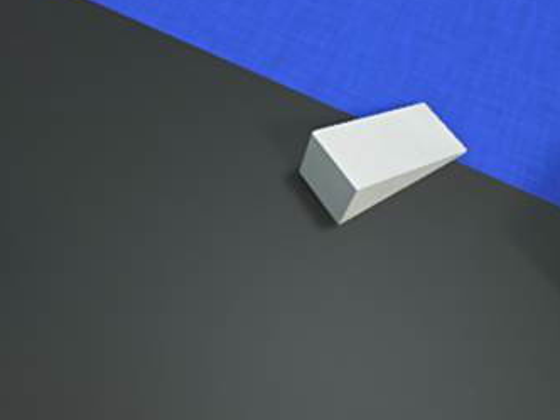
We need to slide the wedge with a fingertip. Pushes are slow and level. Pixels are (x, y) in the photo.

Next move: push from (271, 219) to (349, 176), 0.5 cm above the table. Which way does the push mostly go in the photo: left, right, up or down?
right

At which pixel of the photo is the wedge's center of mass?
(371, 159)

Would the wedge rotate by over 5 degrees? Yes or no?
No
